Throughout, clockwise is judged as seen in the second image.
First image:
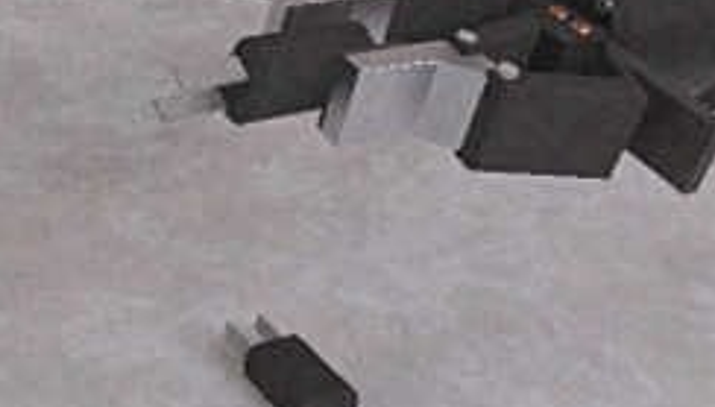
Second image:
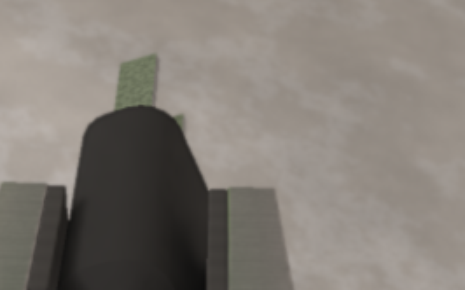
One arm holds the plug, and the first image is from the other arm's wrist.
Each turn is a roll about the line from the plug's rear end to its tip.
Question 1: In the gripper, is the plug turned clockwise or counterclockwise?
Counterclockwise
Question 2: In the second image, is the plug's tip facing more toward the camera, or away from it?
Away
